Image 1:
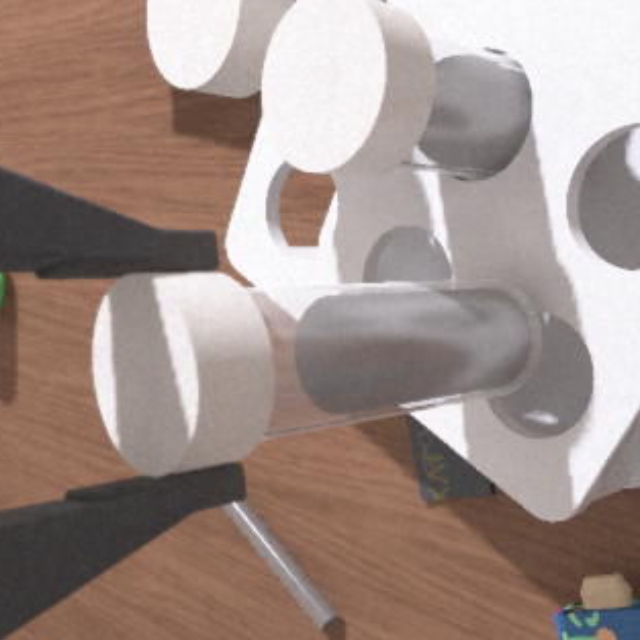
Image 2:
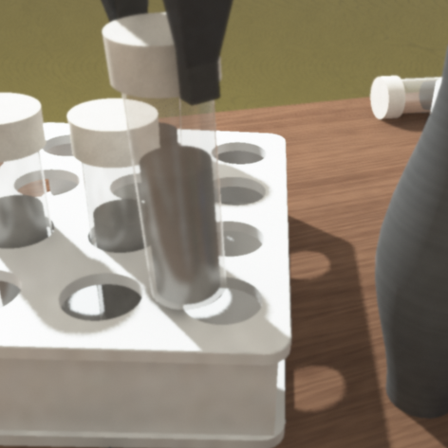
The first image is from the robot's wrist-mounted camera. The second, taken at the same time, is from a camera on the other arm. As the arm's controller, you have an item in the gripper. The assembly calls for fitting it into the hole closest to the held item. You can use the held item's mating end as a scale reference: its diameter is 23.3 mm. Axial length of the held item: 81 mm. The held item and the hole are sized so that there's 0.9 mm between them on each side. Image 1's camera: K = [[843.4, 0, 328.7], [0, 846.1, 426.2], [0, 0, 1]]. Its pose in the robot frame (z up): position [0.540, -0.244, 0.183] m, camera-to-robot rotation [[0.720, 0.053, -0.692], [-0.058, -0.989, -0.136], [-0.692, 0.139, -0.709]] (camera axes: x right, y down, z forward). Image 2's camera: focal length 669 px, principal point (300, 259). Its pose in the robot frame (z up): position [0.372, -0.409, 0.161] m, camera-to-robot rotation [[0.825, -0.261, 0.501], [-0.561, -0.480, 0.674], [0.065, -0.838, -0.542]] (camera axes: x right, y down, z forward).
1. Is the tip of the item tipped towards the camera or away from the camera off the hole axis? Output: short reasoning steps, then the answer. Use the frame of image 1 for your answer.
If it were straight, the item would be seen about 33° from end-on
It's seen about 37° from end-on
Its rear end leans 37 - 33 = 4° away from the camera, so its tip points towards the camera
=> towards
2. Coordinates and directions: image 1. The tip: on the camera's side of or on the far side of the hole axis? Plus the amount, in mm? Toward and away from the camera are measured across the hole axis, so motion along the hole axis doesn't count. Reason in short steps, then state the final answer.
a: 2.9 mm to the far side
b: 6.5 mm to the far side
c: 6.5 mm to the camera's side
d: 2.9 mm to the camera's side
Image 1: tip at (495, 337), hole at (534, 375)
Image 2: tip at (189, 288), hole at (222, 299)
Let g be the gap along the axis, d the offset away from image 1's camera, and s the offset downward in image 1
s ≈ -8.6 mm
In image 1 it looks 6.3 mm out along the axis: 0.51 g + 0.86 d + 0.04 s = 6.3
In image 2 it looks 3.5 mm out along the axis: 0.8 g - 0.35 d - 0.48 s = 3.5
Solving: g = 2.1 mm, d = 6.5 mm
=> b
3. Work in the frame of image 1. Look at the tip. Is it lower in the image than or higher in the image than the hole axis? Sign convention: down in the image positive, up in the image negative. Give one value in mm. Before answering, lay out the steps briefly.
Tip at (495, 337), hole at (534, 375)
Gap along the axis ≈ 2.0 mm
Pushed straight in, it lands at (500, 337)
Its miss has a component of 43.3 px up in the image
Scale that way ≈ 5.01 px/mm
Offset = 43.3 / 5.01 = 8.6 mm
=> -8.6
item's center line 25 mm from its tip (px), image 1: (411, 347)
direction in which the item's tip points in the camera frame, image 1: [0.74, -0.14, 0.66]
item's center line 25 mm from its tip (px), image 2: (182, 221)
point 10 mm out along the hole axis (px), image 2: (222, 273)
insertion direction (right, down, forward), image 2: [-0.06, 0.84, 0.54]
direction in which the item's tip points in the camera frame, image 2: [-0.01, 0.82, 0.57]
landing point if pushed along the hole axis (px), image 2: (189, 293)
